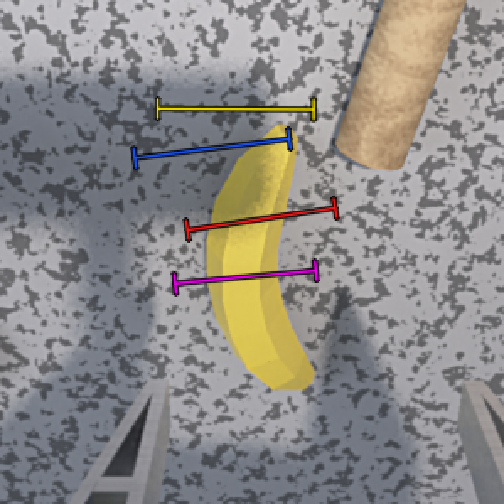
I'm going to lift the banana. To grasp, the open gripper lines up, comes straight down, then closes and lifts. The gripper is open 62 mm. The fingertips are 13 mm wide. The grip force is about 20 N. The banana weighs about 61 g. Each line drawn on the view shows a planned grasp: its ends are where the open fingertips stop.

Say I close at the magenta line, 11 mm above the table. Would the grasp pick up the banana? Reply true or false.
true
